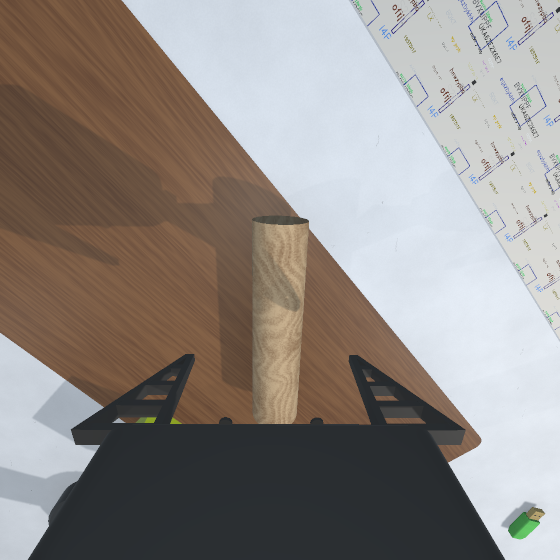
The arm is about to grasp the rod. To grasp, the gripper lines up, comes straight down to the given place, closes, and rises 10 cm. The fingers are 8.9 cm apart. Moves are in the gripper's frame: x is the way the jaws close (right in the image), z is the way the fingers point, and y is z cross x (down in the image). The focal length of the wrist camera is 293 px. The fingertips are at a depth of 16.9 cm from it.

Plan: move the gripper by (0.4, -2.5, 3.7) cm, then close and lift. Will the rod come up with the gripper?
Yes
